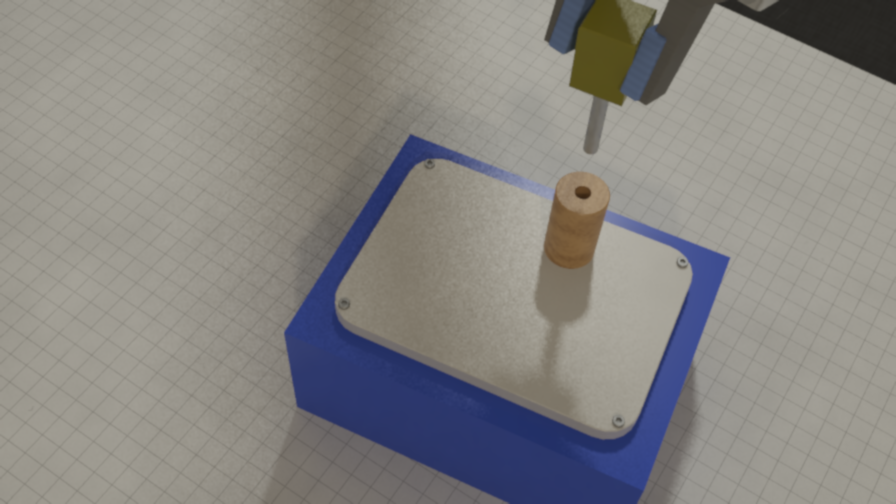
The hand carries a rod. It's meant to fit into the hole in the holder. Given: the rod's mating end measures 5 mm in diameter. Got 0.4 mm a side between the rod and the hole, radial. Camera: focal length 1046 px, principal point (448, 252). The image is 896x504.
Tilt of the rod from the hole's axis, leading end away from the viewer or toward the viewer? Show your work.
If it were straight, the rod would be seen about 41° from end-on
It's seen about 39° from end-on
Its back end leans 41 - 39 = 2° toward the viewer, so its leading end points away from the viewer
Answer: Away
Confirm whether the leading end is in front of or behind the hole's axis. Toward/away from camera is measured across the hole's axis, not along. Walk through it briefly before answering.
Leading end at (590, 149), hole at (582, 192)
Gap along the axis ≈ 18.9 mm
Pushed straight in, it lands at (581, 184)
Its miss has a component of 7.7 px away from the viewer
Scale that way ≈ 2.3 px/mm
Offset = 7.7 / 2.3 = 3.3 mm
Answer: Behind
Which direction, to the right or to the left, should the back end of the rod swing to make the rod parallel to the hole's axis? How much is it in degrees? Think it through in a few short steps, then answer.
Leading end at (590, 149)
50 mm back along its center line: (613, 42)
If it were straight, that would be at (617, 38)
The difference has a component of 3.2 px to the left
At about 3.49 px/mm, that's 3.2 / 3.49 = 0.9 mm
Its back end leans asin(0.9 / 50) = 1° that way, so its leading end points to the right
Answer: Right, 1 degree
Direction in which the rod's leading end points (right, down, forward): [-0.02, 0.53, 0.85]
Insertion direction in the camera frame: [-0.04, 0.56, 0.83]
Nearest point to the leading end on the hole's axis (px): (591, 157)
